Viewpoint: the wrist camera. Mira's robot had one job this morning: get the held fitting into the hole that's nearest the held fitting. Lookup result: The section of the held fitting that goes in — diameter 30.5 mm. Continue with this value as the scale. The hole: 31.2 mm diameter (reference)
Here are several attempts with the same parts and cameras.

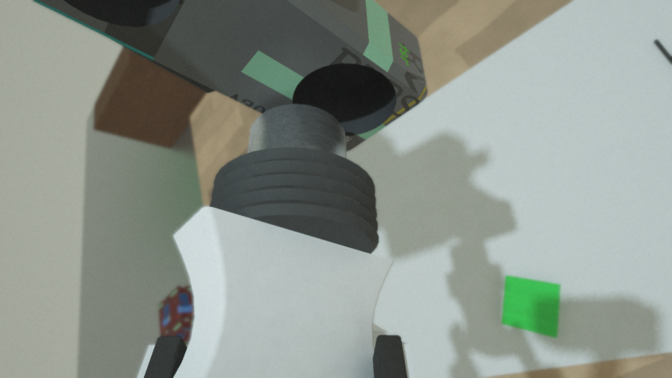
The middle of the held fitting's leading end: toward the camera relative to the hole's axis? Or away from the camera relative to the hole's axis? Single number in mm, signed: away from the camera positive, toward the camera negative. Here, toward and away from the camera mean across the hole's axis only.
12.4

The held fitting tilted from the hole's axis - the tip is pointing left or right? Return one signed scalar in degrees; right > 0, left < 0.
-0.1

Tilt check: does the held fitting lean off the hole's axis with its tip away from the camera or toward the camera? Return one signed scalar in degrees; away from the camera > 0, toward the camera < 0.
0.5

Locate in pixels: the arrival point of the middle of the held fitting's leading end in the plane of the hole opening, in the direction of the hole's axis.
(298, 129)

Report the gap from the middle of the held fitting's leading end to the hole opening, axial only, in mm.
2.5 mm

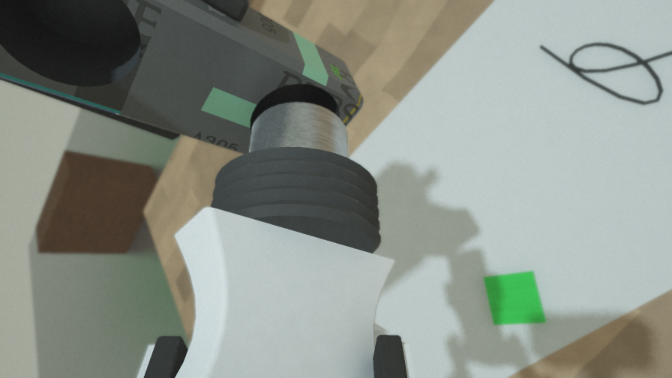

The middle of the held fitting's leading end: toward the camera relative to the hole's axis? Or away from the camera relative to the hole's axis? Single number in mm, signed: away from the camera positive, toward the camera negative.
-3.4

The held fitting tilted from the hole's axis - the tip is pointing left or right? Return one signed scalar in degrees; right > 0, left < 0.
15.5

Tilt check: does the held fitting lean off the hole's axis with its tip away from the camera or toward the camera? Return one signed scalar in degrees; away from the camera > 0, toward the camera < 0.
-8.4

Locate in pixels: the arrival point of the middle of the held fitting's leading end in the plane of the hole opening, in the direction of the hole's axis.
(294, 115)

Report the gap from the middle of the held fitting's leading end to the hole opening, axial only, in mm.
9.3 mm

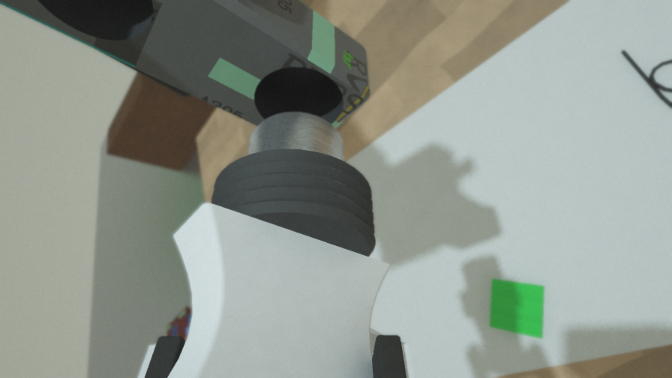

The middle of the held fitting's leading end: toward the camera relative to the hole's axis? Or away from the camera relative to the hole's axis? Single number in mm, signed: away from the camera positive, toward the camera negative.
2.6

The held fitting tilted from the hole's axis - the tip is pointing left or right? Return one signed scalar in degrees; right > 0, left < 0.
0.0

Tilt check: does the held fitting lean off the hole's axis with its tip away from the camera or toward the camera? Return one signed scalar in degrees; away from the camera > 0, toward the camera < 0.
1.1

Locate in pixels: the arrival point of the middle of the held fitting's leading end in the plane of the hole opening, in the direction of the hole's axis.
(299, 108)

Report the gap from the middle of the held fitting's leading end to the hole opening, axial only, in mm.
16.2 mm

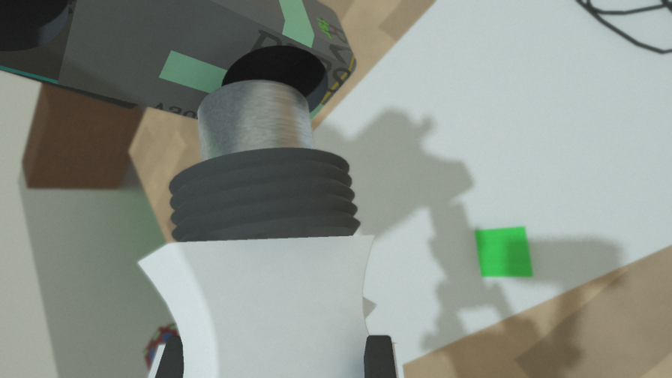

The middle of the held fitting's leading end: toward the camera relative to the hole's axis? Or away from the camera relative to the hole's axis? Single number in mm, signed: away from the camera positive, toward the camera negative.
0.3

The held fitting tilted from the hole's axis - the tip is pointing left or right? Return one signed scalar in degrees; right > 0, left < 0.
4.6

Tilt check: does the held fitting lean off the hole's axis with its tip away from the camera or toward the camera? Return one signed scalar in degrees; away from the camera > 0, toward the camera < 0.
-14.0

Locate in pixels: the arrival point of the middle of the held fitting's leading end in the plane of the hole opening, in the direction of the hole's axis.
(251, 96)

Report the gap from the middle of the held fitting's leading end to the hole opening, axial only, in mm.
5.1 mm
